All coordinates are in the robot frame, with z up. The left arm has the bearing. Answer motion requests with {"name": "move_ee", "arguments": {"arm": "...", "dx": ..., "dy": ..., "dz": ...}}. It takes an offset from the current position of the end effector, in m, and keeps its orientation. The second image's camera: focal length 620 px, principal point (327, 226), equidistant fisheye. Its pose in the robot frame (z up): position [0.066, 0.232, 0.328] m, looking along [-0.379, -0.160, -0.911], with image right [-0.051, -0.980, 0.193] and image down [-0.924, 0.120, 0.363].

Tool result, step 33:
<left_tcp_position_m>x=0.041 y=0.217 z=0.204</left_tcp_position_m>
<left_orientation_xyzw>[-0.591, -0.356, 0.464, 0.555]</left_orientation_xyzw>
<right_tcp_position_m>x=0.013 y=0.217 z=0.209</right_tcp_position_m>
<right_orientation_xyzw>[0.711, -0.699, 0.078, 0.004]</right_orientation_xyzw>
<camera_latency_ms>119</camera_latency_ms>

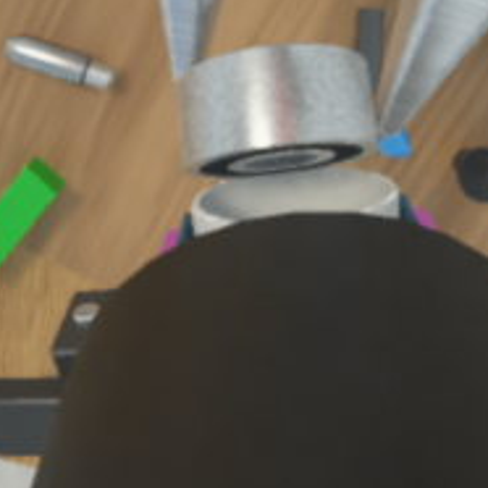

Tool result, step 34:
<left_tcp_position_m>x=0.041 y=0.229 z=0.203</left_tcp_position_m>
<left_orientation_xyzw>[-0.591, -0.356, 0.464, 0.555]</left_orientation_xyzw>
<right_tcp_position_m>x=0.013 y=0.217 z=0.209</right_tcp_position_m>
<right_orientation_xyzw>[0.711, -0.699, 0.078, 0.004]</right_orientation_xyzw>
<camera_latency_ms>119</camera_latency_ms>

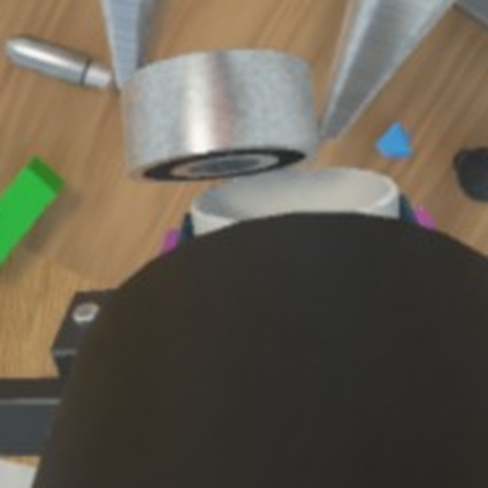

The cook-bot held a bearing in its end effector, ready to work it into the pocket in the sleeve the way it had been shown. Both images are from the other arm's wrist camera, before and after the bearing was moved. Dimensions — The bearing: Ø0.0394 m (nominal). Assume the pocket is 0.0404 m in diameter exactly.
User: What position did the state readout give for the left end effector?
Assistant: x=0.041 y=0.229 z=0.203
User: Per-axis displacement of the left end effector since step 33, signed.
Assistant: x=0.000 y=0.012 z=-0.001
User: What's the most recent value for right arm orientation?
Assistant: [0.711, -0.699, 0.078, 0.004]
